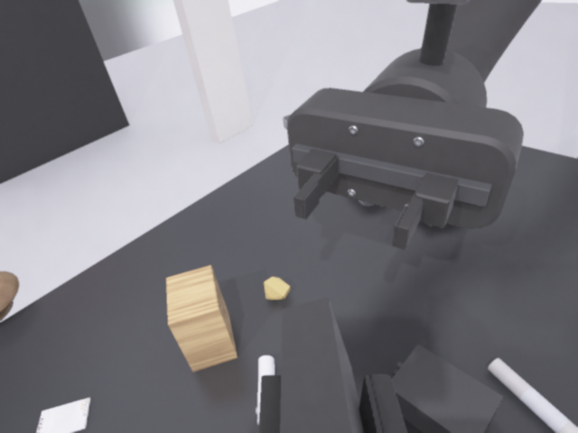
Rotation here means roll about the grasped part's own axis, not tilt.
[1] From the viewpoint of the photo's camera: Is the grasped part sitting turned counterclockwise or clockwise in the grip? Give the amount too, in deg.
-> counterclockwise, 18°

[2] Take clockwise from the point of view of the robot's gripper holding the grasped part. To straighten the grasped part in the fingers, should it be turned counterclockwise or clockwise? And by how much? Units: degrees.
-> clockwise, 18°
